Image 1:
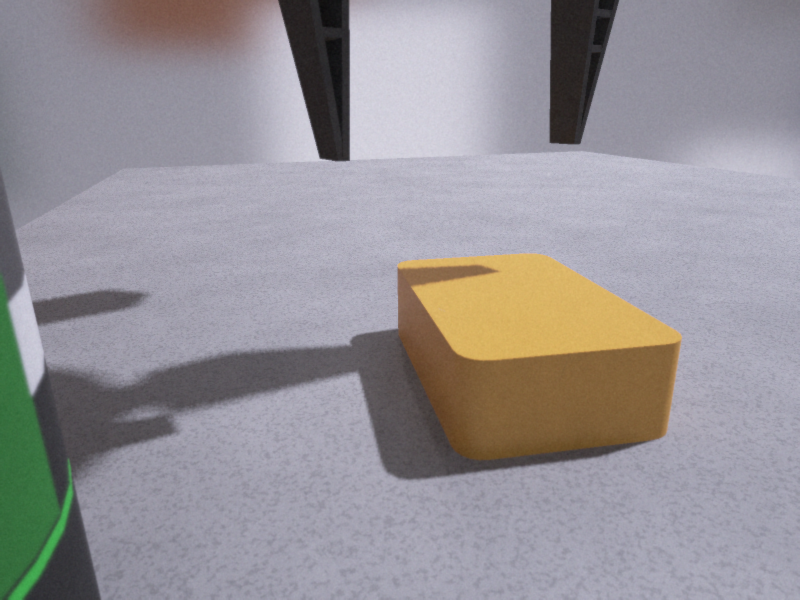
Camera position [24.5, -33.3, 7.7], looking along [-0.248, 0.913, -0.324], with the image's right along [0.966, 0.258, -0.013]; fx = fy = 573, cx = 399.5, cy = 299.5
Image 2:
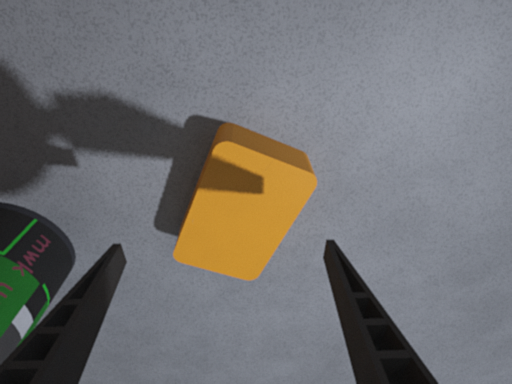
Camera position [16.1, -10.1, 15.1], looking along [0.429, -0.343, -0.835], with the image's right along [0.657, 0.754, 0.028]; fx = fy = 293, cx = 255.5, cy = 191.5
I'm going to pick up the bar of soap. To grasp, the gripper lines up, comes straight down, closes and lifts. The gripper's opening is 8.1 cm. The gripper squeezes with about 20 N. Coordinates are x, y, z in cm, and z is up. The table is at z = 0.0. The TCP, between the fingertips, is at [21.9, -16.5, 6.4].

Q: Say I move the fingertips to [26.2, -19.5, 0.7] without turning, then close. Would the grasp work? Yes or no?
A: No

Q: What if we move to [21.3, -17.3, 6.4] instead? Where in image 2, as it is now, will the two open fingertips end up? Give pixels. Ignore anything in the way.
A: [98, 255] and [299, 251]

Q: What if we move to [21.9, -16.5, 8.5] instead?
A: [102, 297] and [337, 291]

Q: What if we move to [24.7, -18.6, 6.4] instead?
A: [147, 307] and [319, 303]

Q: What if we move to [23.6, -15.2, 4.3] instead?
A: [187, 226] and [357, 223]
